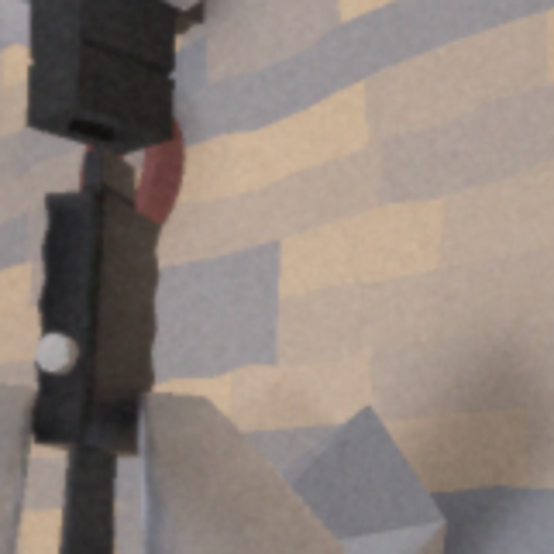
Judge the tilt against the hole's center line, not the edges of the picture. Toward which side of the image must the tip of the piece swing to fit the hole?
Left
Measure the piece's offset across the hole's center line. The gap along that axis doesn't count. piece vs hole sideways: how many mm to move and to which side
0.8 mm, left
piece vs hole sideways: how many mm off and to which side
0.8 mm, right
